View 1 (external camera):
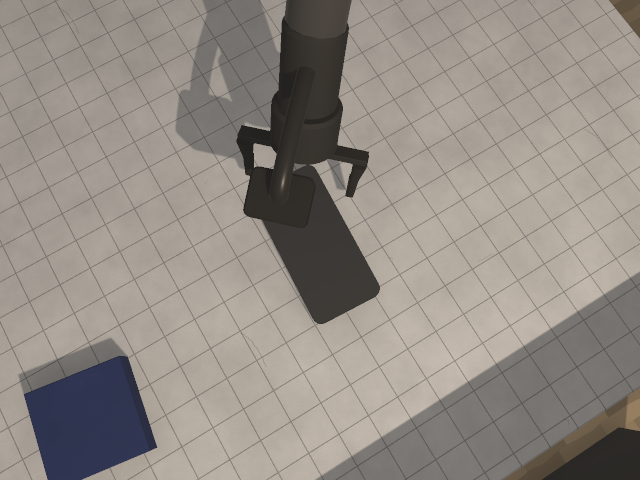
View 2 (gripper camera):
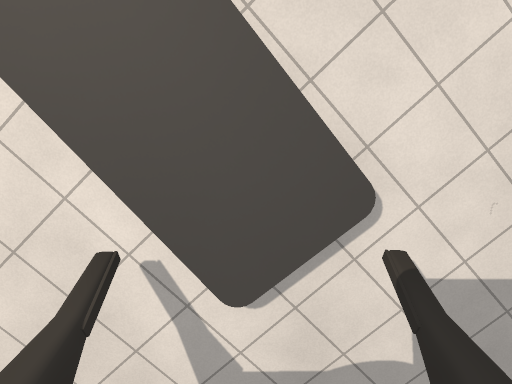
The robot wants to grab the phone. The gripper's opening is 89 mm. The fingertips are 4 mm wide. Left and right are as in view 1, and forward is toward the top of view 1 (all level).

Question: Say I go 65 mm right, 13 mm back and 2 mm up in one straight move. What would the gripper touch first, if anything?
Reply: Nothing
